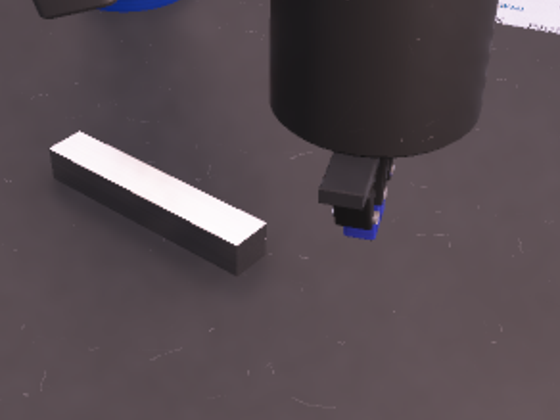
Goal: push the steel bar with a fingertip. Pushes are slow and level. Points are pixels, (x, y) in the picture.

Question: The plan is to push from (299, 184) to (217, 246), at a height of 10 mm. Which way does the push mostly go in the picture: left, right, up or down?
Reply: left

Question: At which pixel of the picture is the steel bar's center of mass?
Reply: (153, 199)

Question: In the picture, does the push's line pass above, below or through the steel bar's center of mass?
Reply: Below it

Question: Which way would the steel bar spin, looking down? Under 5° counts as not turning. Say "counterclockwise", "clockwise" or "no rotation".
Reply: clockwise
